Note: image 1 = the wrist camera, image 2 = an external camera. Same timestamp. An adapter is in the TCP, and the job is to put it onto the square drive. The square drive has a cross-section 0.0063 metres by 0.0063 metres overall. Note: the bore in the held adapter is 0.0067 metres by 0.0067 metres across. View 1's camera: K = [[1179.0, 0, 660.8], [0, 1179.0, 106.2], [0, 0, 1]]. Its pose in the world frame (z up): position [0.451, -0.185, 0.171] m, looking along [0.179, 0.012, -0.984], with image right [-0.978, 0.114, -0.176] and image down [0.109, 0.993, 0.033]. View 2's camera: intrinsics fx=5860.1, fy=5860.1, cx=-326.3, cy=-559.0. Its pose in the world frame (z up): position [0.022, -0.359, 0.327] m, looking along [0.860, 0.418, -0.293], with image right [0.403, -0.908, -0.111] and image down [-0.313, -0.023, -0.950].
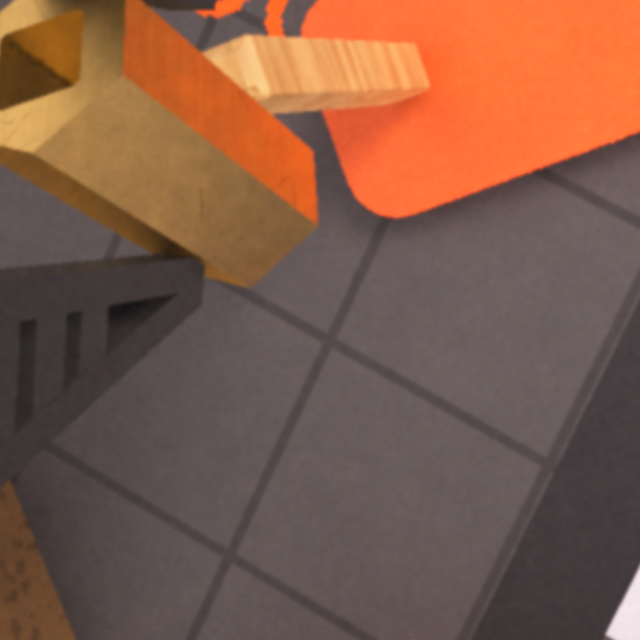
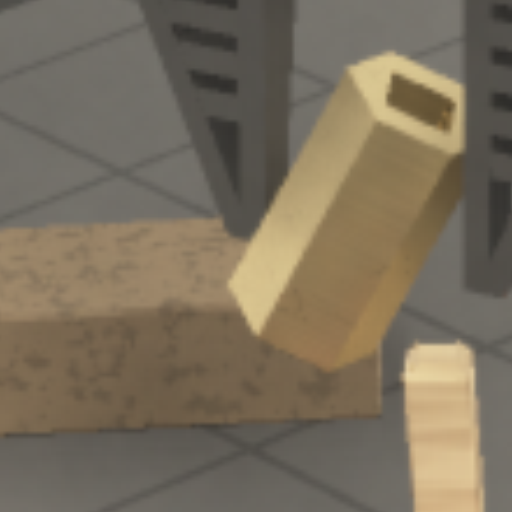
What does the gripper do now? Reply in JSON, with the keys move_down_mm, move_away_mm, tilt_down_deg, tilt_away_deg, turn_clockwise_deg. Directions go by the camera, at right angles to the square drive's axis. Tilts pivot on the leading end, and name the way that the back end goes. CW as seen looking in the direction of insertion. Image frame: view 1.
{"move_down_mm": -12.6, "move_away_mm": 3.1, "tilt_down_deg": 30, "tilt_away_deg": -2, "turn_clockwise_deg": -1}

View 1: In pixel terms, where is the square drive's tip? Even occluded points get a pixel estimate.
(223, 76)

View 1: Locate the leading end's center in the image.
(249, 211)

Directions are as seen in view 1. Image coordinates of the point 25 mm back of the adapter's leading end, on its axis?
(61, 75)

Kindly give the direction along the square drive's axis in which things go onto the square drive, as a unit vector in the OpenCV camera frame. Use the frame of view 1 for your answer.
[0.18, -0.03, 0.98]

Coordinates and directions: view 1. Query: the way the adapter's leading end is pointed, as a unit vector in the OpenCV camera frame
[0.25, 0.47, 0.85]

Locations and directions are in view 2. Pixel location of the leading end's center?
(299, 320)

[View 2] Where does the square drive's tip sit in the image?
(436, 353)

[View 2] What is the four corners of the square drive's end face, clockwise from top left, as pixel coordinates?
(411, 341), (465, 340), (462, 365), (408, 366)

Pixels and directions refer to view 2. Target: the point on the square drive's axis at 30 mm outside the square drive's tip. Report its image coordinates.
(413, 67)

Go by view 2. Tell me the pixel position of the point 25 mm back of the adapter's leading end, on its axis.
(410, 121)

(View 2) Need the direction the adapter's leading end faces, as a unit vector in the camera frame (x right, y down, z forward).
[-0.38, 0.82, 0.43]

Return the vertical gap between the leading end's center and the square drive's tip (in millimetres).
3.8 mm

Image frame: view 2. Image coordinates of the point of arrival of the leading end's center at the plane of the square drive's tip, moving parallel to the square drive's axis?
(302, 356)

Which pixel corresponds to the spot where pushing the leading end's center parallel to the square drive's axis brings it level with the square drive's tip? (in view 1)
(270, 206)

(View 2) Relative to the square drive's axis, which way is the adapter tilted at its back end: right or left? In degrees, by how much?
Right, 29°

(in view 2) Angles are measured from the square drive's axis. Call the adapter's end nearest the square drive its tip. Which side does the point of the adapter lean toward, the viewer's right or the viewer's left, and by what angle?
The viewer's left, 29°

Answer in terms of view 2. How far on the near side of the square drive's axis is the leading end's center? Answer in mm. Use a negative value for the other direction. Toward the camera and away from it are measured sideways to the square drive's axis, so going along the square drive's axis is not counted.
-1.2

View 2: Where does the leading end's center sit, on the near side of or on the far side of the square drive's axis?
Far side
